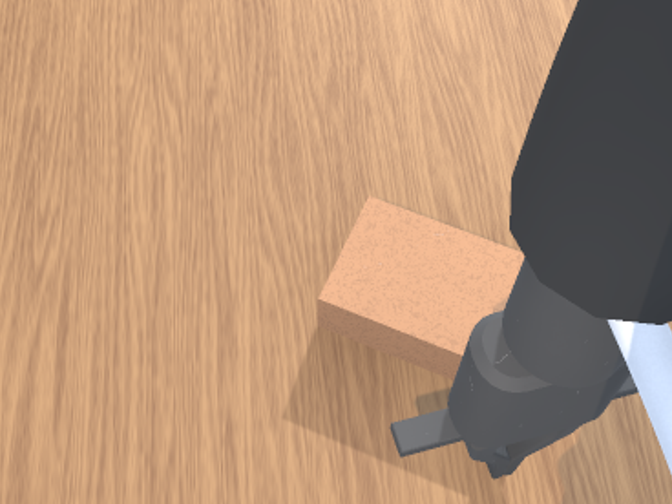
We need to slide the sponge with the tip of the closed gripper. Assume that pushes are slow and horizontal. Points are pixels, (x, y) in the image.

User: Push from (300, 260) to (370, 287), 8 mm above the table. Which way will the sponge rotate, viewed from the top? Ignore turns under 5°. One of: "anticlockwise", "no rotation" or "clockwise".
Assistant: no rotation
